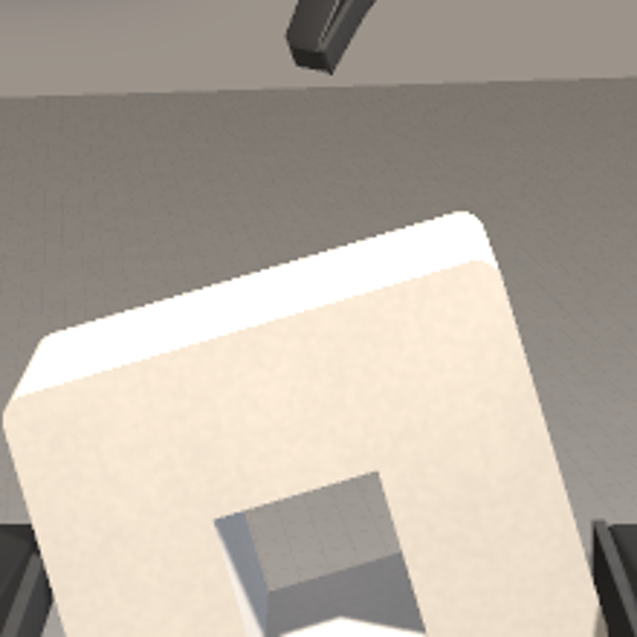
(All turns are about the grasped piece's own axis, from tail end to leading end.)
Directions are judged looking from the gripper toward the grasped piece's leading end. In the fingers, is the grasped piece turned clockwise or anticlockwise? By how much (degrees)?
Anticlockwise, 17 degrees
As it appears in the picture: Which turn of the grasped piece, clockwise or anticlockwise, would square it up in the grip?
Clockwise
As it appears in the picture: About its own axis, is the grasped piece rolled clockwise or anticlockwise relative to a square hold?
Anticlockwise
